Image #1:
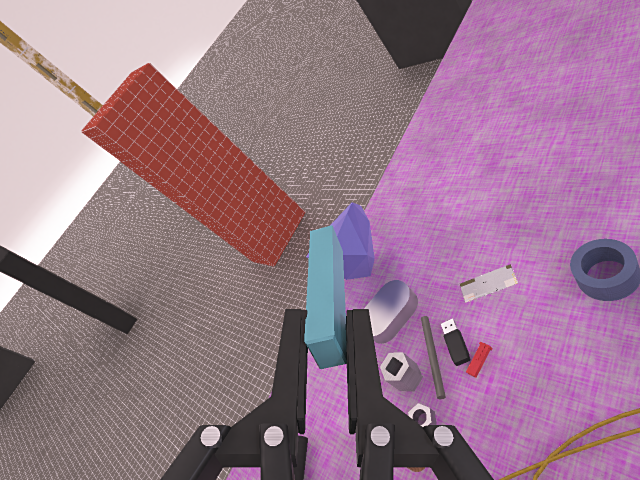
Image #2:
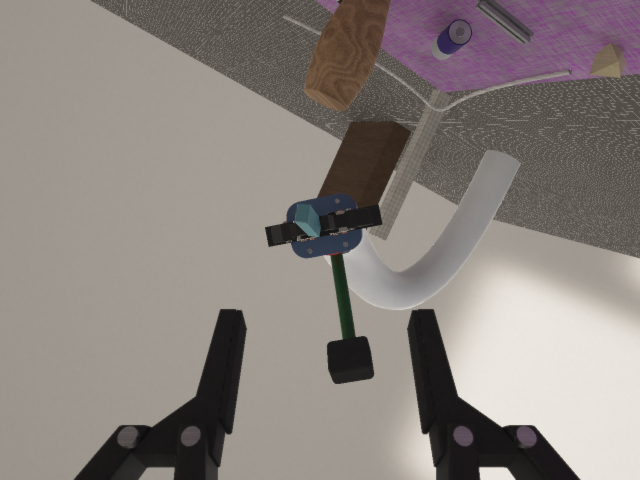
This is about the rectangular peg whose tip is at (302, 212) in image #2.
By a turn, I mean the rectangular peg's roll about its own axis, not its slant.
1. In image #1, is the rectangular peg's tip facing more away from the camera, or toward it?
Away

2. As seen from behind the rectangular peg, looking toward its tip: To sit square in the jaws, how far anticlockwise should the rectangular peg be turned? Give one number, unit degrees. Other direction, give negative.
-19

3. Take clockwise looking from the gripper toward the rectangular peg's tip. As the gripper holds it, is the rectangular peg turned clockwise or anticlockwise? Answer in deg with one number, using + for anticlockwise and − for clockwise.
19

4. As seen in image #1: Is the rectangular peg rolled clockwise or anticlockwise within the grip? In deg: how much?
19 degrees anticlockwise
